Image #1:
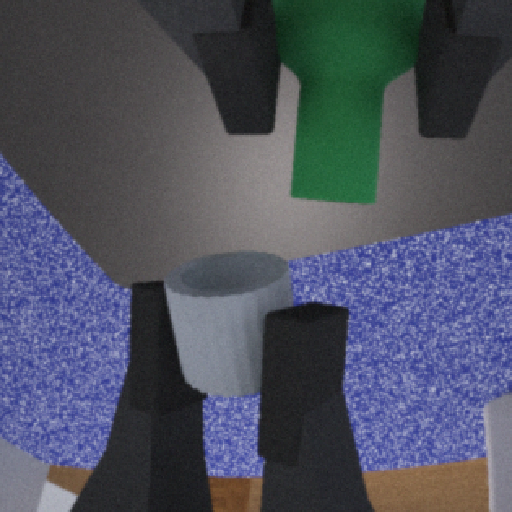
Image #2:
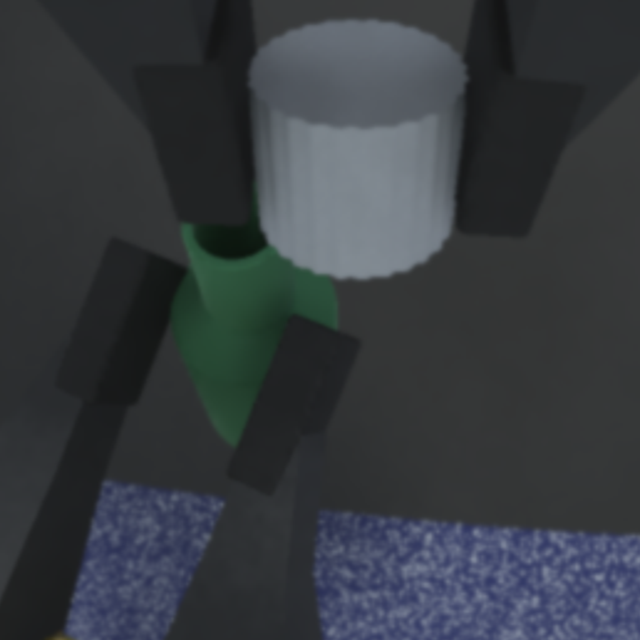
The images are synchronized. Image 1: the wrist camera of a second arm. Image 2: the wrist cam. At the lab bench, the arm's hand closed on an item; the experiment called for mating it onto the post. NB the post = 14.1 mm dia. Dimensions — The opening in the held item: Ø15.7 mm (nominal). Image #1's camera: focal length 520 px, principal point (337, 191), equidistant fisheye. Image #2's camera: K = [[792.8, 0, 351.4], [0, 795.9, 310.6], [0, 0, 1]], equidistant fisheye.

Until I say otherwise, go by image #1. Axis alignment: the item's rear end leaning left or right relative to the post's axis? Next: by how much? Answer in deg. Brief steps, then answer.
Leading end at (226, 271)
10 mm back along its center line: (234, 324)
If it were straight, that would be at (223, 329)
The difference has a component of 10.1 px right
At about 5.78 px/mm, that's 10.1 / 5.78 = 1.7 mm
Its rear end leans asin(1.7 / 10) = 10° that way, so its leading end points left
So: 10 degrees right

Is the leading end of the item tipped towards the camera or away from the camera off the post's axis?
Towards

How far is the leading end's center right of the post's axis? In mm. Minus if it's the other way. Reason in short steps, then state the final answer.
Leading end at (226, 271), post at (332, 200)
Gap along the axis ≈ 13.3 mm
Pushed straight on, it lands at (232, 192)
Its miss has a component of 101.0 px left
Scale that way ≈ 6.07 px/mm
Offset = 101.0 / 6.07 = 16.6 mm
So: -16.6

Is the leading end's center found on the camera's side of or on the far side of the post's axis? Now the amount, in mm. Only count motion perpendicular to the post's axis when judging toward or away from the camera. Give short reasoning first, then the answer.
Image #1: leading end at (226, 271), post at (332, 200)
Image #2: leading end at (356, 210), post at (234, 221)
Let g be the gap along the axis, d the offset away from image #1's camera, and s the offset to the right in image #1
s ≈ -16.6 mm
In image #1 it looks 13.3 mm out along the axis: 1.0 g + 0.02 d = 13.3
In image #2 it looks 13.3 mm across the axis (right is positive): 0.72 d - 0.69 s = 13.3
Solving: g = 13.2 mm, d = 2.6 mm
So: 2.6 mm to the far side
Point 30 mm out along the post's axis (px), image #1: (318, 378)
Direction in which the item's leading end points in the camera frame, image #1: [-0.07, -0.97, -0.22]
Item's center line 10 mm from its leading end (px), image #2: (357, 135)
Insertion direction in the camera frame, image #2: [-0.02, 0.43, 0.90]
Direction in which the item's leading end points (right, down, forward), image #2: [0.00, 0.68, 0.73]
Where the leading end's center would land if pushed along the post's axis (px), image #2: (353, 268)

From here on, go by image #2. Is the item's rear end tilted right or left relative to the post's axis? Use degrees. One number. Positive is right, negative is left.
1
